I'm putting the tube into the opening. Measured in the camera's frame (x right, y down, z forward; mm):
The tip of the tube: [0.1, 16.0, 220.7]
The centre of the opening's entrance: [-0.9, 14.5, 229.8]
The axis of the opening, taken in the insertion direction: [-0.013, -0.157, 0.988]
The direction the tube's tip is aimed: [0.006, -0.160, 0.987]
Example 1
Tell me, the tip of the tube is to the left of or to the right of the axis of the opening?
right
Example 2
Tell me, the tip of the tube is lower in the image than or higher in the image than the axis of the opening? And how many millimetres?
0.1 mm lower
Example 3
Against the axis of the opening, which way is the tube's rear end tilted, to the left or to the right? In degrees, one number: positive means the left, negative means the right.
1
